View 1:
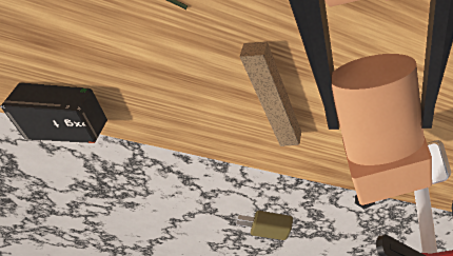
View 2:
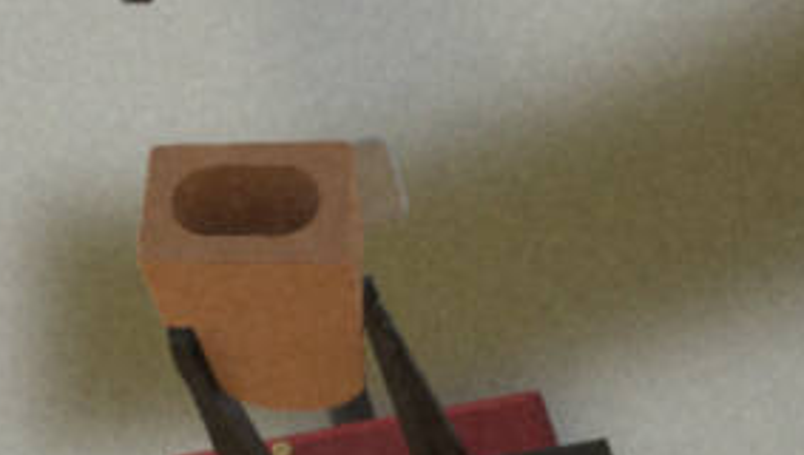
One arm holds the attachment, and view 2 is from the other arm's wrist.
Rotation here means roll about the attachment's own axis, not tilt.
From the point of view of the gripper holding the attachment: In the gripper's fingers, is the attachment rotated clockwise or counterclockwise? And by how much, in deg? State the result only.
Counterclockwise, 12°

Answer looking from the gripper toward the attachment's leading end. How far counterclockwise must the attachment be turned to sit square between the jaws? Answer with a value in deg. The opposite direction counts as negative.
-12

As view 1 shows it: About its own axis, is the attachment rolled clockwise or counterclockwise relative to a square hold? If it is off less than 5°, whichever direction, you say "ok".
Counterclockwise

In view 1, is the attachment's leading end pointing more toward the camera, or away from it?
Away

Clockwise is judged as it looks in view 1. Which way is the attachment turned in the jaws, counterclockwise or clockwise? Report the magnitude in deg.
Counterclockwise, 12°
